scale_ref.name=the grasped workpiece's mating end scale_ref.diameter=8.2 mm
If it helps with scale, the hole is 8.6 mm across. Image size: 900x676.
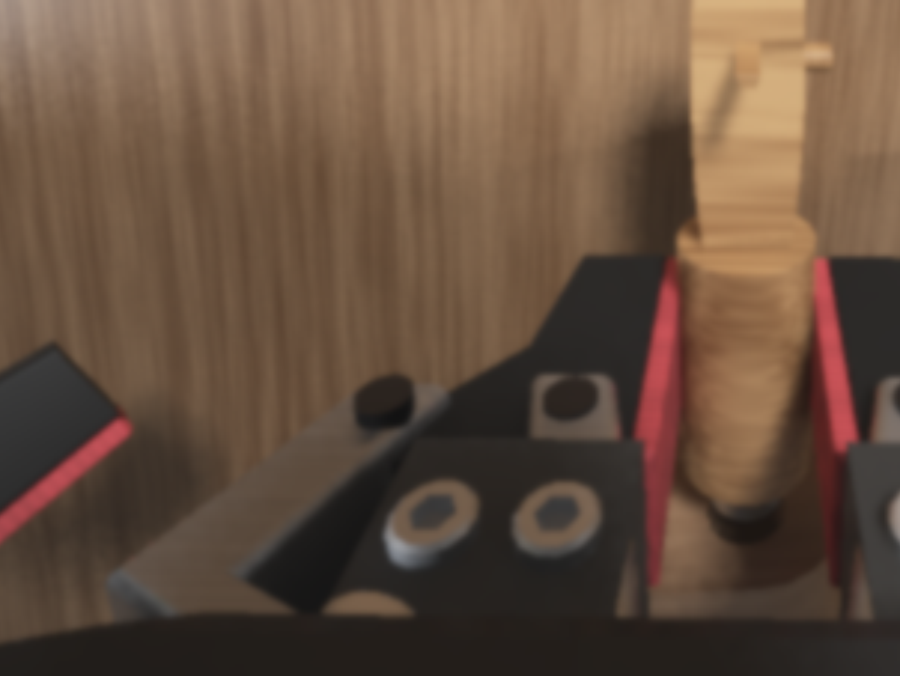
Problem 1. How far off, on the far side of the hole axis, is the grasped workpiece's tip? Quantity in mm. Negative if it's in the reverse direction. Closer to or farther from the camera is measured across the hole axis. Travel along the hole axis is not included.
0.0
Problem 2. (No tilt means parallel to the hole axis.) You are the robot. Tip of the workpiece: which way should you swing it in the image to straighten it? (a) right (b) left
a
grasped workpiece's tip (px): [745, 490]
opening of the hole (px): [745, 509]
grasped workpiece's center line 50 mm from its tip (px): [748, 67]
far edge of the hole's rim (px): [743, 478]
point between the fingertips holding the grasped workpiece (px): [746, 307]
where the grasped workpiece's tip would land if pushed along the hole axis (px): [746, 509]
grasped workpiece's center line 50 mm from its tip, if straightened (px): [710, 67]
